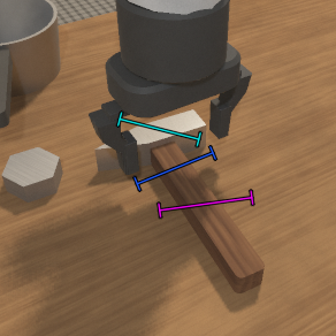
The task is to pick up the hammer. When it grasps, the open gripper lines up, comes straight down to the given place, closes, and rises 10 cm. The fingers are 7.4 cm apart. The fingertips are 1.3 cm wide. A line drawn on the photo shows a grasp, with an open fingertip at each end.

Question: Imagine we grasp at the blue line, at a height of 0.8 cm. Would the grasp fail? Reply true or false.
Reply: false
